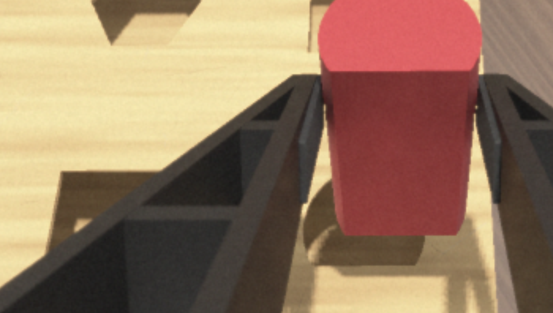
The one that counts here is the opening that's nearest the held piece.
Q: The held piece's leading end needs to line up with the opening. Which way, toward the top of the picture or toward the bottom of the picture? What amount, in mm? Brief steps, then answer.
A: Lower end at (400,200), opening at (364,228)
Gap along the axis ≈ 16.1 mm
Pushed straight in, it lands at (400,220)
Its miss has a component of 8.7 px toward the top of the picture
Scale that way ≈ 4.98 px/mm
Offset = 8.7 / 4.98 = 1.7 mm
Answer: 1.7 mm down
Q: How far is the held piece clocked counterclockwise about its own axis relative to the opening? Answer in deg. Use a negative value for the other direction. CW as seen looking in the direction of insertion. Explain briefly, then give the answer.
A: Across its lower end, its midline runs from (335,200) to (466,200)
Matched to the opening, that would run from (335,201) to (466,200)
So it's rolled about 0°
Answer: 0
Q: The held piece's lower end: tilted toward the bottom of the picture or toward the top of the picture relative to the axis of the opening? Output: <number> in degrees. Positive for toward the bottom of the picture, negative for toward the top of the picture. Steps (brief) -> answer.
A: Lower end at (400,200)
30 mm back along its center line: (400,104)
If it were straight, that would be at (400,153)
The difference has a component of 51.9 px toward the top of the picture
At about 5.95 px/mm, that's 51.9 / 5.95 = 8.7 mm
Its upper end leans asin(8.7 / 30) = 17° that way, so its lower end points toward the bottom of the picture
Answer: 17
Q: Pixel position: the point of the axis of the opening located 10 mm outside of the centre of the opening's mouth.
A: (362,217)
